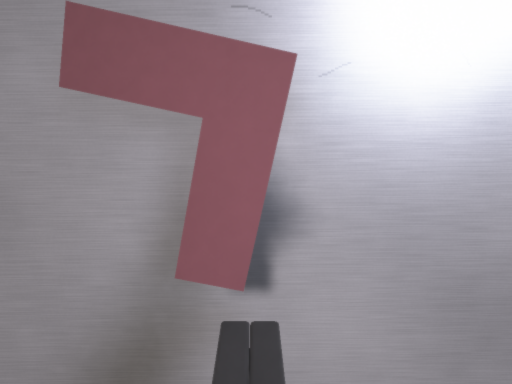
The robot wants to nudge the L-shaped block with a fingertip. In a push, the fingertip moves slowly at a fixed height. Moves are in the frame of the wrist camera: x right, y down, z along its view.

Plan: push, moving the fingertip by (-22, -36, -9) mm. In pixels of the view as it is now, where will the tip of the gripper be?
(192, 252)

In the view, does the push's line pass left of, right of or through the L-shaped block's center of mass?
Left of it

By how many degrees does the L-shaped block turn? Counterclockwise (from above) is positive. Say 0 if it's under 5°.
-7
